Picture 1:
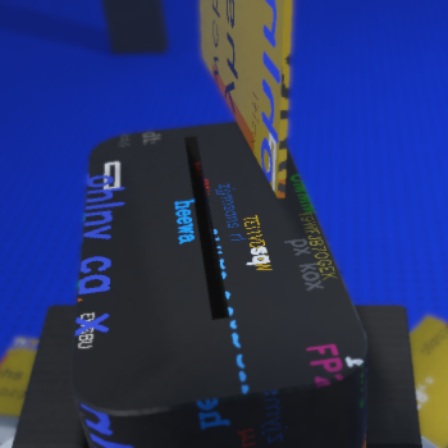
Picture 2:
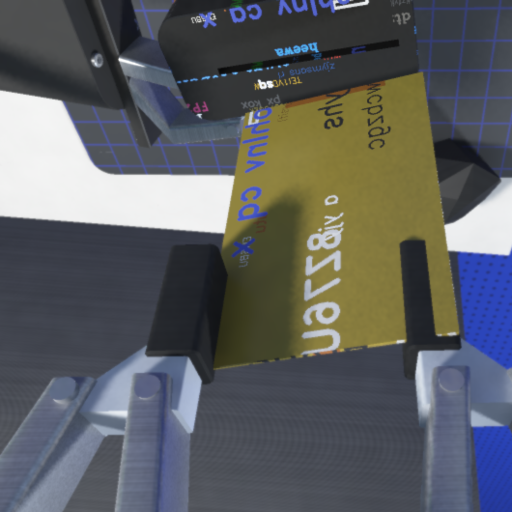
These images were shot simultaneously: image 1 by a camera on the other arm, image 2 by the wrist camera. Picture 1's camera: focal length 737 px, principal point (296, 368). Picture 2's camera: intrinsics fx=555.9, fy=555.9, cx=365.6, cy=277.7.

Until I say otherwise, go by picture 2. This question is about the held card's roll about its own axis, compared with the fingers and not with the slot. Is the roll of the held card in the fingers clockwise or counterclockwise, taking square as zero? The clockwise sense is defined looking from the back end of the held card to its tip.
counterclockwise
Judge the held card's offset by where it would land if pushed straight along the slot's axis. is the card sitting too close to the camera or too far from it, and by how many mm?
too far from the camera, 4.4 mm
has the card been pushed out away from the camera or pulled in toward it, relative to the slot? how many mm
pushed out away from the camera, 4.4 mm
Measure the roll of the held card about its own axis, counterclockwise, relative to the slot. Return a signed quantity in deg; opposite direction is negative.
5
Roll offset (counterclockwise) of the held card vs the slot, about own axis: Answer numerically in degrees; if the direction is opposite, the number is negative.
5
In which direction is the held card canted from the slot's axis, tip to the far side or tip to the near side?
near side
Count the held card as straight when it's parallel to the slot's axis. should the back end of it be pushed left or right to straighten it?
left
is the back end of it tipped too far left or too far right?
right
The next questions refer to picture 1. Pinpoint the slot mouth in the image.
(202, 210)
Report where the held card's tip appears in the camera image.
(235, 115)
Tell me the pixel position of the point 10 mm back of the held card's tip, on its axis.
(235, 43)
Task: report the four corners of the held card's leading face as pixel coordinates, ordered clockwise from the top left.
(202, 59), (208, 59), (282, 193), (274, 194)
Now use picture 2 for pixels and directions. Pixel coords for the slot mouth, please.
(307, 57)
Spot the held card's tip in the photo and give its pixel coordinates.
(331, 94)
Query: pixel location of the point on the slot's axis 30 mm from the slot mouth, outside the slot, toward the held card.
(299, 112)
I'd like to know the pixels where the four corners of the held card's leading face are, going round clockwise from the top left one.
(249, 111), (417, 72), (418, 75), (250, 114)
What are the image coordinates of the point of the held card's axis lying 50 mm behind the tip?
(328, 220)
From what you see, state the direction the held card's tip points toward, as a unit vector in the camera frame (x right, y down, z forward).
[-0.02, -0.80, 0.60]
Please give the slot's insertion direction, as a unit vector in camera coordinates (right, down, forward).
[-0.01, -0.74, 0.67]
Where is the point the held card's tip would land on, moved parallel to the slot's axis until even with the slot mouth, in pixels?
(333, 75)
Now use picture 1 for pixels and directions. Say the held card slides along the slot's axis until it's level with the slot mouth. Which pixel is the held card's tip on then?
(242, 185)
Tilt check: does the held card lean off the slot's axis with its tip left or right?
left
